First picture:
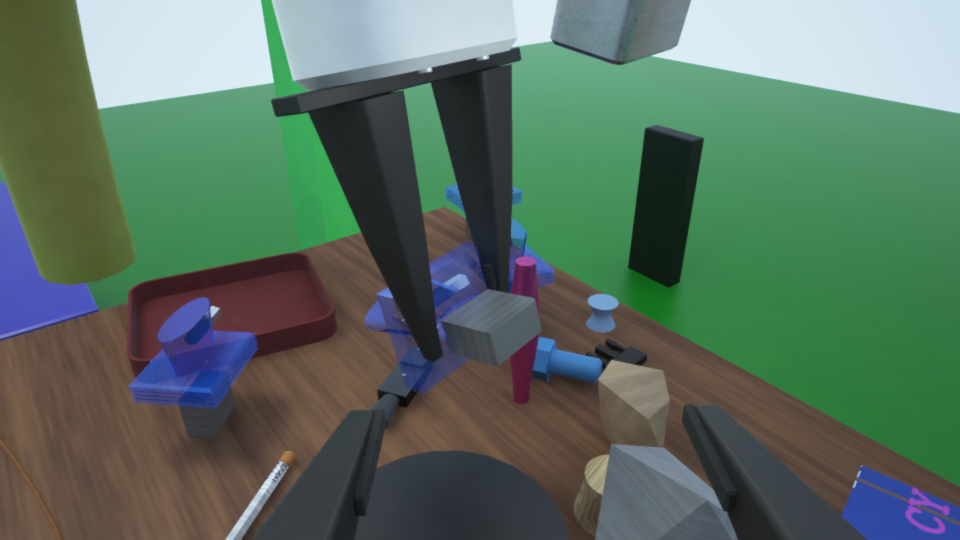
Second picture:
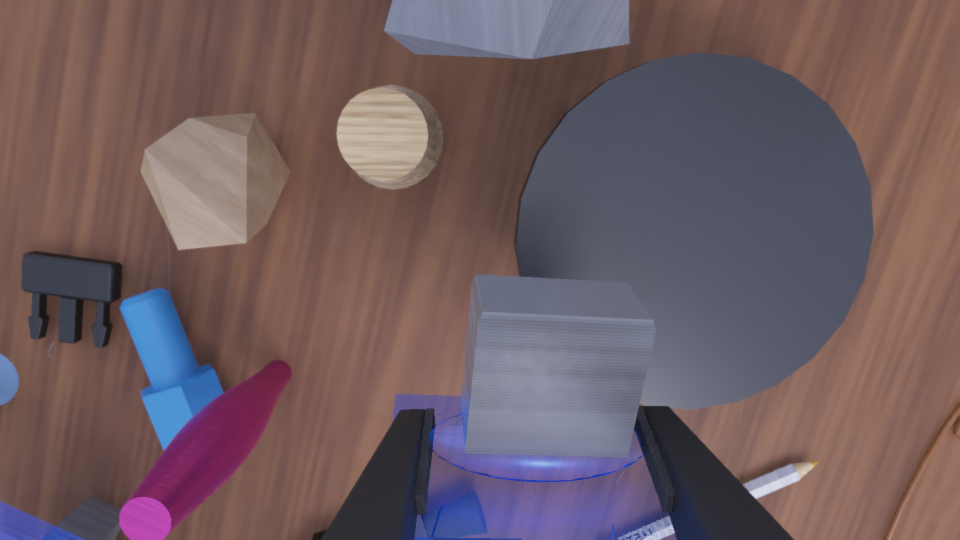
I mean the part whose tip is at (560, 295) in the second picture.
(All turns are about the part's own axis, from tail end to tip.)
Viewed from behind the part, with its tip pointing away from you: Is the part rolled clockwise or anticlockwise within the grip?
clockwise
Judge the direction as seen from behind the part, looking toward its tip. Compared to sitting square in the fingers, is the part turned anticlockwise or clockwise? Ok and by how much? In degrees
4° clockwise
